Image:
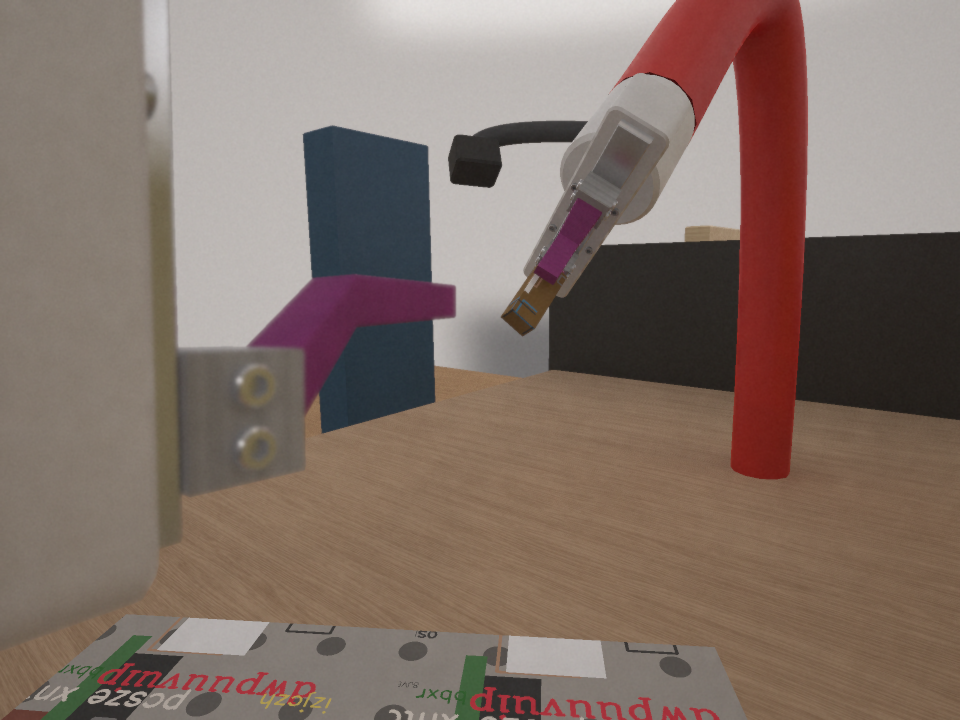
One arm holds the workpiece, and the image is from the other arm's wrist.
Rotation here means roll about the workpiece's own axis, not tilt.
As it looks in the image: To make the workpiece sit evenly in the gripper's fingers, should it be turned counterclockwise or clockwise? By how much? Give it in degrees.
Counterclockwise, 16 degrees
